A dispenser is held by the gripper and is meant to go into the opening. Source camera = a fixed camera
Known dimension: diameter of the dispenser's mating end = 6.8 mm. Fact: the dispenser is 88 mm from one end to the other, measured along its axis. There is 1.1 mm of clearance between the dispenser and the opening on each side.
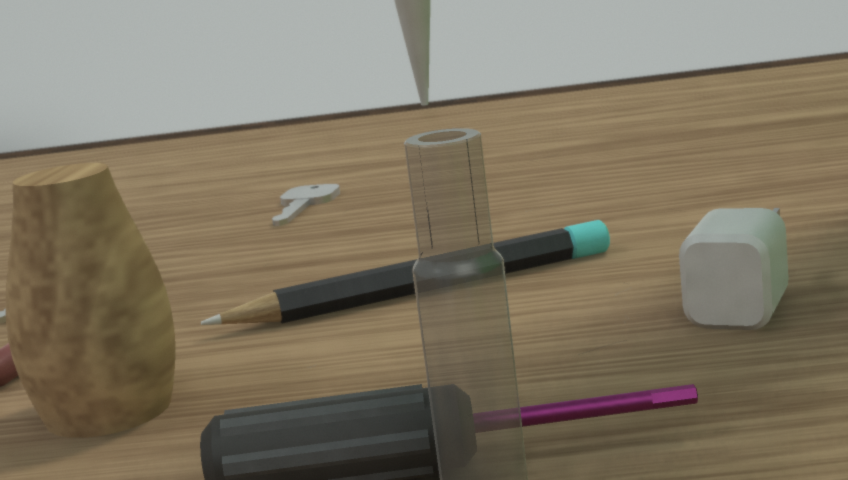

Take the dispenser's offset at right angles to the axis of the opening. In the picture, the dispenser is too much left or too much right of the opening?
Too much left
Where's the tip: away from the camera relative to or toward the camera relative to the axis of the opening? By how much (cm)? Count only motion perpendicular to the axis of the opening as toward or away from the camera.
Away, 0.1 cm
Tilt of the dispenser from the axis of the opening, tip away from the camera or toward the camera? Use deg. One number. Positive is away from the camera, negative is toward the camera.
11
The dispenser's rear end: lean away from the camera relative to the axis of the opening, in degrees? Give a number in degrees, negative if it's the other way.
-11
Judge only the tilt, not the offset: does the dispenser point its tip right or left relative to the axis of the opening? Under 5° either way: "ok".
ok
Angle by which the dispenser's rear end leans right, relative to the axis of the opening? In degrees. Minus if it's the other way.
0
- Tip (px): (424, 104)
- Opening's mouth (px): (442, 136)
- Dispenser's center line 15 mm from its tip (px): (415, 25)
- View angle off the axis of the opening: 79°
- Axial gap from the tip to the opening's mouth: 0.6 cm
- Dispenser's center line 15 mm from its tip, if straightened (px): (414, 22)
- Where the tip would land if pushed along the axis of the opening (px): (428, 137)
